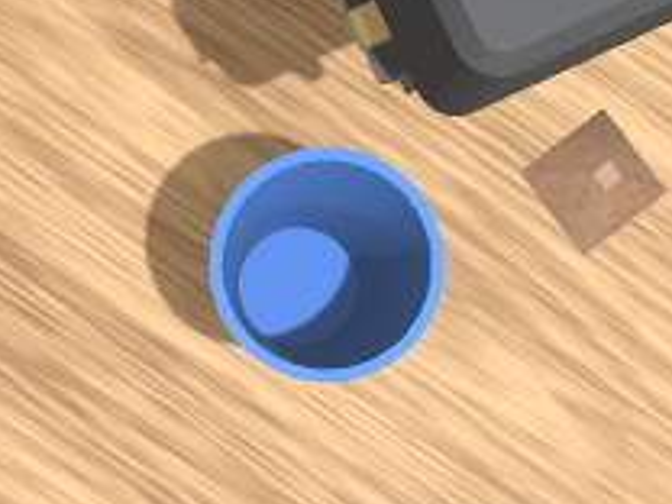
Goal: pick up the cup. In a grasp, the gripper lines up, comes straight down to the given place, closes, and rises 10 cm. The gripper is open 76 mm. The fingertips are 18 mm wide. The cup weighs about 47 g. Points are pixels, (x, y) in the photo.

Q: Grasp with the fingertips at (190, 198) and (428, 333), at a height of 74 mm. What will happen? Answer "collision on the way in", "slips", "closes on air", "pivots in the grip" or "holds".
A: holds
